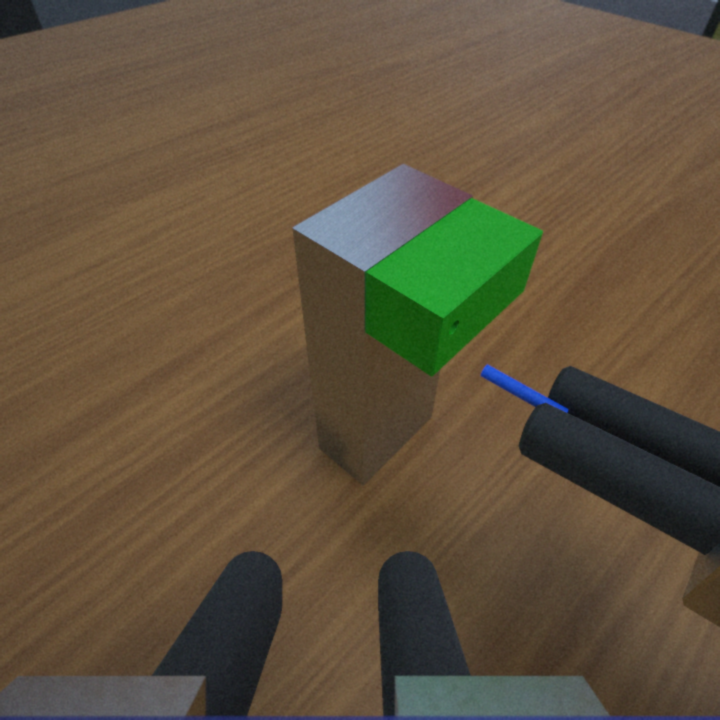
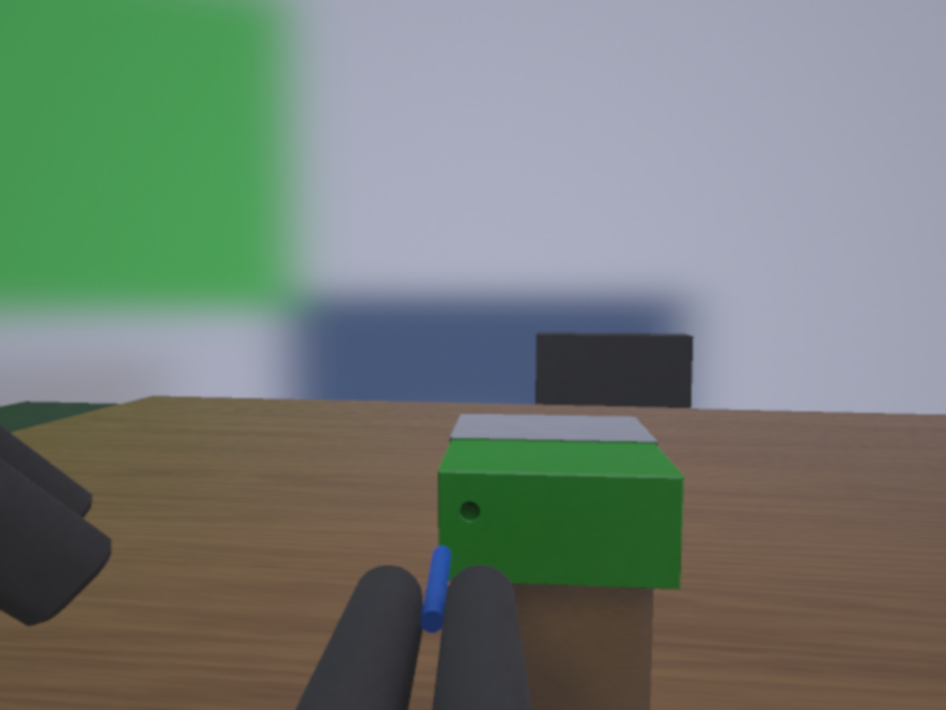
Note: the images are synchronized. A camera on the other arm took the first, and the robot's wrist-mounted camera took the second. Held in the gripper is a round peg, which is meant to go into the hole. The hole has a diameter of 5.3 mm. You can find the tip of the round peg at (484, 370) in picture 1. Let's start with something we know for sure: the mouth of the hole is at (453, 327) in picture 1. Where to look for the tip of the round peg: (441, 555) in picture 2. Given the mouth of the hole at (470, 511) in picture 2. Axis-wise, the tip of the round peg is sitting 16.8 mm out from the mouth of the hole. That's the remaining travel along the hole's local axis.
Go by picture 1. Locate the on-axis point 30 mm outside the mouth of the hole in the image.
(531, 374)

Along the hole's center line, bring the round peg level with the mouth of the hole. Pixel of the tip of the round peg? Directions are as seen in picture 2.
(450, 527)

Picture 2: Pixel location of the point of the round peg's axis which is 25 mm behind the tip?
(433, 612)

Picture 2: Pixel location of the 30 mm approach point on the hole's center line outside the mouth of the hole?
(458, 563)

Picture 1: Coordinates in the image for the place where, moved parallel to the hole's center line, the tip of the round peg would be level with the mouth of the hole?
(443, 344)

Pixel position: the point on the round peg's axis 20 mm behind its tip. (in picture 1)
(540, 401)

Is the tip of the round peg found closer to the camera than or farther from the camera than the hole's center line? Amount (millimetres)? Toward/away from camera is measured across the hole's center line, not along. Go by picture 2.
Farther, 6 mm

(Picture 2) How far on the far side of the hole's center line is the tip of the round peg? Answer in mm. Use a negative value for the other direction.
6

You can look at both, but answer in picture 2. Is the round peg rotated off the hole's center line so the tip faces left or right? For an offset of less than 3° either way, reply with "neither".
Left
